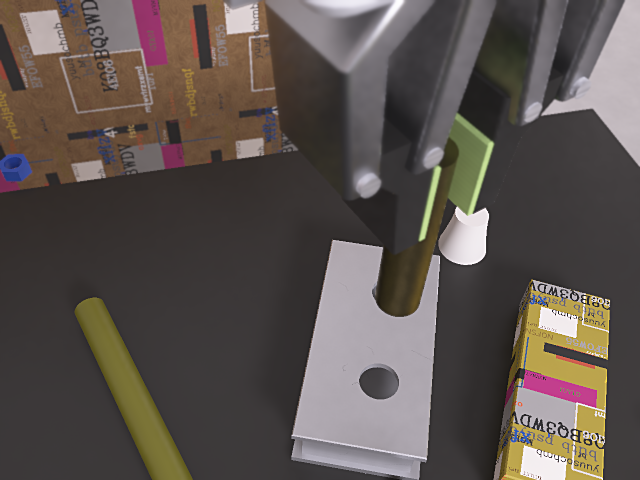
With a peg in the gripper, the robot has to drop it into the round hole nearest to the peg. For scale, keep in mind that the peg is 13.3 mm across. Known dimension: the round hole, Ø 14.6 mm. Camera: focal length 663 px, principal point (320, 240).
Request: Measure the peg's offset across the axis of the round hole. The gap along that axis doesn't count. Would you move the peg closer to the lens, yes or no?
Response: No

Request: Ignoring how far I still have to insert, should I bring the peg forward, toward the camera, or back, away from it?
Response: I should bring it back.

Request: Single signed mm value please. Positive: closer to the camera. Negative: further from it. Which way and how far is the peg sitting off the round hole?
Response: 4.3
